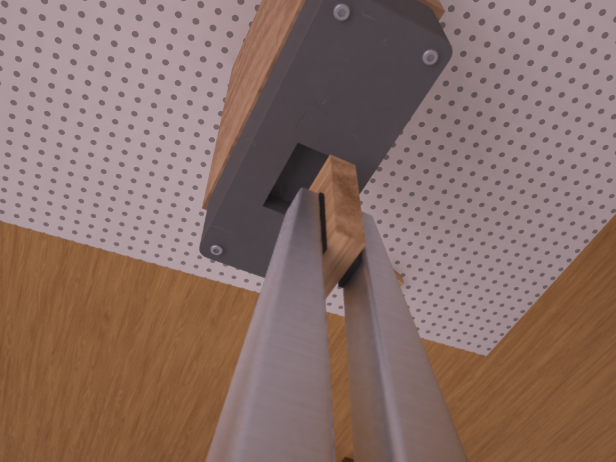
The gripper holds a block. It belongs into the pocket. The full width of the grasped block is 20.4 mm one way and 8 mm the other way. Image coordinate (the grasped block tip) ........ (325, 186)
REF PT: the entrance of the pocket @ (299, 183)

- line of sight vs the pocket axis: 34 degrees
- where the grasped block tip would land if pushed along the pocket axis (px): (324, 167)
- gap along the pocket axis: 10.5 mm
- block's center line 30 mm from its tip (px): (329, 255)
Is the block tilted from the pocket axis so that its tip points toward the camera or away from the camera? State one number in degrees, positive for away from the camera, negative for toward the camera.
0
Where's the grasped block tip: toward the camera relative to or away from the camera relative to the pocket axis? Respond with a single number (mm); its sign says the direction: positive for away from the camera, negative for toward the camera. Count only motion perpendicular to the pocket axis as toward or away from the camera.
-5.7
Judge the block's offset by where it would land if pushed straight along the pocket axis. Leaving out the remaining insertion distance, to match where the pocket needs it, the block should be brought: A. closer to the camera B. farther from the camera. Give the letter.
B
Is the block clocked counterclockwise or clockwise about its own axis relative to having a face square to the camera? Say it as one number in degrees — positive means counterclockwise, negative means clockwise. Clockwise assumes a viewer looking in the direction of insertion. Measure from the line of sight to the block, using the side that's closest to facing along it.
-31
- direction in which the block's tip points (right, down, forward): [-0.01, -0.63, 0.78]
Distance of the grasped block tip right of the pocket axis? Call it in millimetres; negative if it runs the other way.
8.0
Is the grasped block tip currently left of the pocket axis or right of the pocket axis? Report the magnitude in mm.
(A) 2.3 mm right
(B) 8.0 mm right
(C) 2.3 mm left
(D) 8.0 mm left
B
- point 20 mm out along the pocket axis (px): (299, 223)
